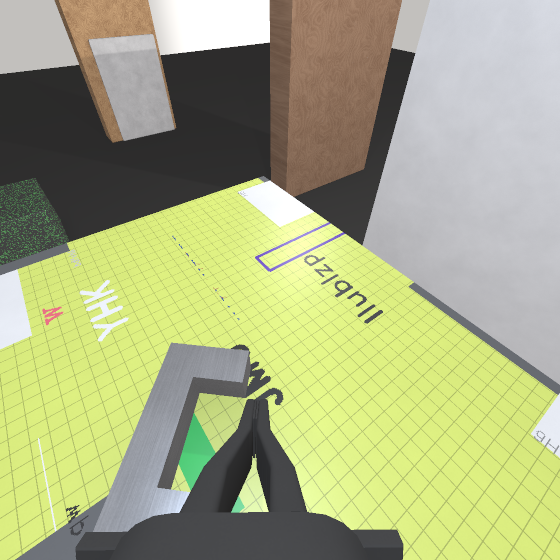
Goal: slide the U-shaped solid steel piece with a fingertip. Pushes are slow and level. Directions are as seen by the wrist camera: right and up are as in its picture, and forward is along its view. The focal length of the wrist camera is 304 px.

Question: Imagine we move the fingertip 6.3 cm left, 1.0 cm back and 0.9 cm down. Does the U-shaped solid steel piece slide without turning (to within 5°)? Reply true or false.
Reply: true

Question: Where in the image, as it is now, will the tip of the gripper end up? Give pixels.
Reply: (142, 441)

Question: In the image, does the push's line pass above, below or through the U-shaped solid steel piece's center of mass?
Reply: Through it
